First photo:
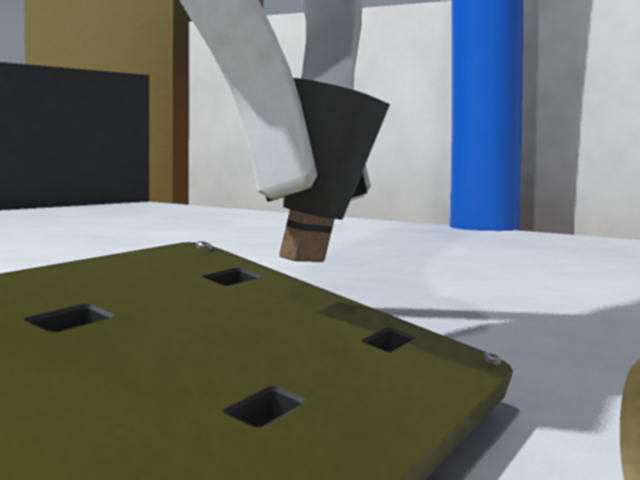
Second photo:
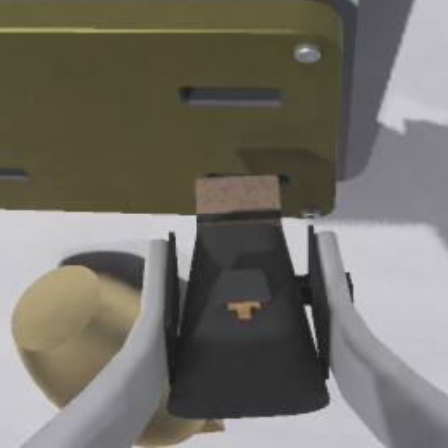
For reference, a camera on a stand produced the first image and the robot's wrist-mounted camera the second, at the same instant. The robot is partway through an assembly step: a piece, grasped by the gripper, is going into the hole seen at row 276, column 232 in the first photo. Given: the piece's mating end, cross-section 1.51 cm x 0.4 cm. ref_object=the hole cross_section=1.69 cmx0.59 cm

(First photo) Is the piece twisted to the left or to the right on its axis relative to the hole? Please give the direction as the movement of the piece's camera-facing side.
left
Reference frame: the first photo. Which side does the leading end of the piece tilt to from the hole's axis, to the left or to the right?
right
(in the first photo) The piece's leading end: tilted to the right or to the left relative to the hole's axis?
right
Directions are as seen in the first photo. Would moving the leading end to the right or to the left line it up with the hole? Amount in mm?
left, 14.4 mm
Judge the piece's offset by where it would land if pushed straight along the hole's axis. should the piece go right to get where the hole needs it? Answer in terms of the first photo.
no
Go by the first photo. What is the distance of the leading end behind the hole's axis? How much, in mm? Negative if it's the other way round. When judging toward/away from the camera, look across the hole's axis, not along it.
-6.4
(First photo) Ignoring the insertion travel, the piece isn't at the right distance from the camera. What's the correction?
Move it farther from the camera.
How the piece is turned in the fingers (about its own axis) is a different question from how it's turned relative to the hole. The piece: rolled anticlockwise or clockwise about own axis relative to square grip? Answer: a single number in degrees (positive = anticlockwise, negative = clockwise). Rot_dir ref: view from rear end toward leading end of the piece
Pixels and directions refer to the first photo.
0
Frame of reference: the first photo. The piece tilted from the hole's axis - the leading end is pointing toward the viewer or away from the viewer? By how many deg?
toward, 8°
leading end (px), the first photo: (302,260)
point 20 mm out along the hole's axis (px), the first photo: (253,194)
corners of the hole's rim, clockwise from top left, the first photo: (203,276), (239,268), (260,276), (225,285)
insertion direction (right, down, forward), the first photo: [-0.26, 0.94, 0.21]
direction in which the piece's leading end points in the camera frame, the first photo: [-0.23, 0.97, 0.08]
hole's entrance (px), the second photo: (231,96)
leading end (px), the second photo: (236,181)
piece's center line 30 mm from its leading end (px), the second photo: (245,348)
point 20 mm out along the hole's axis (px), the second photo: (223,207)
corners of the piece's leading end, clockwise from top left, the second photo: (197,178), (275,174), (275,183), (198,187)
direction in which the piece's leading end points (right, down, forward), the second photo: [-0.04, -0.81, 0.59]
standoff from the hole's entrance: 9.6 mm
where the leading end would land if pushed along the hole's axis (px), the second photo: (239,133)
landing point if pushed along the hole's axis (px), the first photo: (291,299)
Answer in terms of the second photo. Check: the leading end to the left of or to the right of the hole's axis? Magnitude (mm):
right, 1.9 mm
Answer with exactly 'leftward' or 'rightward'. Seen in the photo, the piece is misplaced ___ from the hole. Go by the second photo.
rightward
